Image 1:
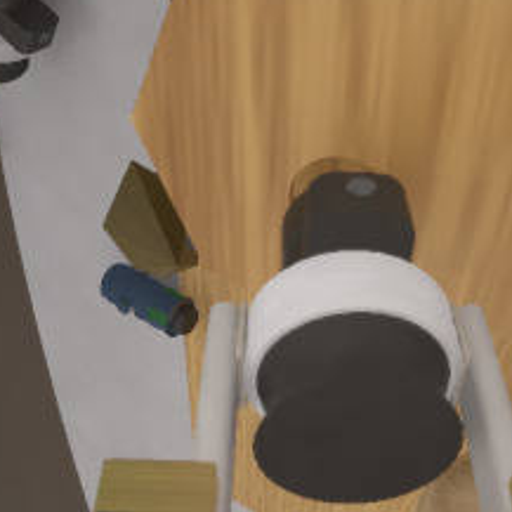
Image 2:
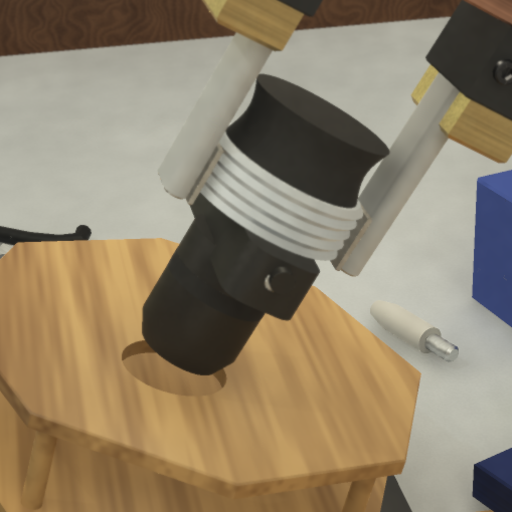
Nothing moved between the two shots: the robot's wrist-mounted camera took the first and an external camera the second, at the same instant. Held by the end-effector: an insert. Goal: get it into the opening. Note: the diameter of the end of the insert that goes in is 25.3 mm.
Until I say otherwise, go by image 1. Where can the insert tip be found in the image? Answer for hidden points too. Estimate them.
(336, 216)
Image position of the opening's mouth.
(341, 205)
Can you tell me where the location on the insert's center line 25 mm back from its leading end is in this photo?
(344, 284)
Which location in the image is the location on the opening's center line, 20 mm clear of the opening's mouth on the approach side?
(321, 252)
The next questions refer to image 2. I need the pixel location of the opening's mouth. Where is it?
(174, 366)
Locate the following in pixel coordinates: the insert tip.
(178, 349)
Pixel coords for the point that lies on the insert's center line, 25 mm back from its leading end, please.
(231, 264)
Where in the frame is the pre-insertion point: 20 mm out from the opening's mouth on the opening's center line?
(193, 293)
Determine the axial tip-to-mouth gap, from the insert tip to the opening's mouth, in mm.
4.9 mm
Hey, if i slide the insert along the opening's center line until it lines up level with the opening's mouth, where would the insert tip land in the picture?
(174, 367)
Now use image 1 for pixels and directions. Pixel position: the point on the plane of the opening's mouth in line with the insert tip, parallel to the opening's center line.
(341, 205)
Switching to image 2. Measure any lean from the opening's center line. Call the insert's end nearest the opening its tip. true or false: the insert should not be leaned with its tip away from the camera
false
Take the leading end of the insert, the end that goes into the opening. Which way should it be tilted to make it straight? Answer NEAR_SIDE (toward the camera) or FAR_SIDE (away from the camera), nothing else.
FAR_SIDE
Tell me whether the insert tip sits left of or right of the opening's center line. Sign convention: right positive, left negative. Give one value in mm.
0.0
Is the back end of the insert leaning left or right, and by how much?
Right, 15.3°
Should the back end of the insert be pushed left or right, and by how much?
Left, 15.3°
